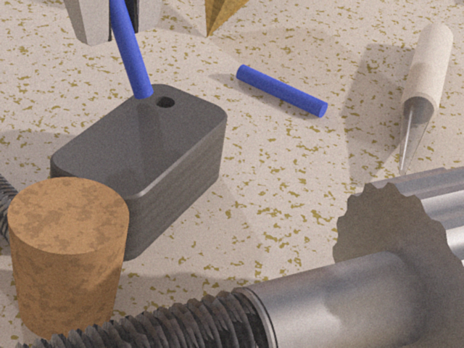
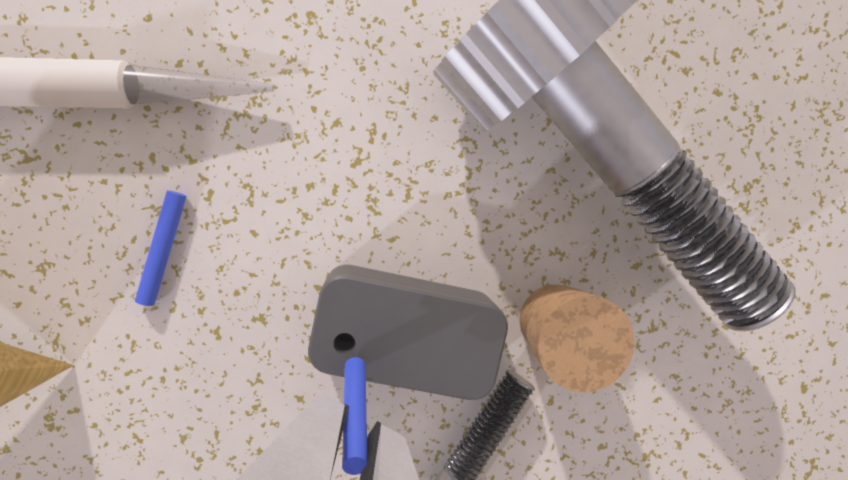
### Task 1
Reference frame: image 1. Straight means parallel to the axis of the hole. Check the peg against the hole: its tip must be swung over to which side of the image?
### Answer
Left
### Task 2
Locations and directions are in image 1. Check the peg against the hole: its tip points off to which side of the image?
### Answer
Right
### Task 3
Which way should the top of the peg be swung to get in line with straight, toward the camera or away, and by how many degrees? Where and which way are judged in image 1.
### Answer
Toward the camera, 5°
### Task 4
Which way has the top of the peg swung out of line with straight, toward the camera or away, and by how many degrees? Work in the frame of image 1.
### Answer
Away from the camera, 5°
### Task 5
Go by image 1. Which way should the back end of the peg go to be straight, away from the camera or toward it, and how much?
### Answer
Toward the camera, 5 degrees.
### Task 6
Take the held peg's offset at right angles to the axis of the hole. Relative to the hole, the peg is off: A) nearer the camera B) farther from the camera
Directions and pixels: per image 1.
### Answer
A
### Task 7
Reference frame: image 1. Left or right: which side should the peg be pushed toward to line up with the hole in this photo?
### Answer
right
